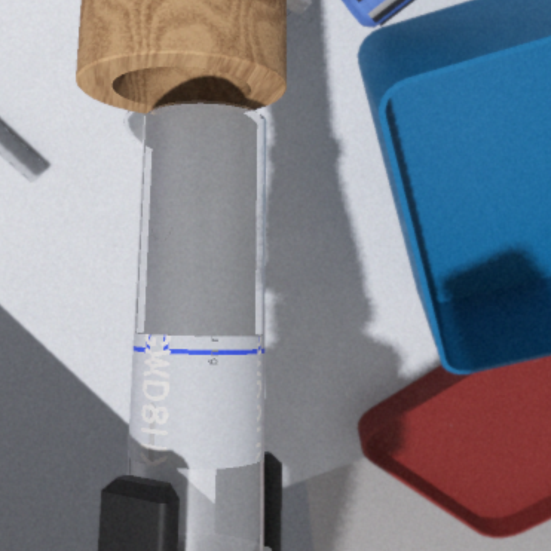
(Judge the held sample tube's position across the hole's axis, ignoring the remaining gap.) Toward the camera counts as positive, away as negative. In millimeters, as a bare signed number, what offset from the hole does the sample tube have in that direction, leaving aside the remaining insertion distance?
-10.0
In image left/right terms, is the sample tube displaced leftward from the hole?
No
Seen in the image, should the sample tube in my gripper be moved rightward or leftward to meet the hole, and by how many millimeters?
Leftward, 4.9 mm
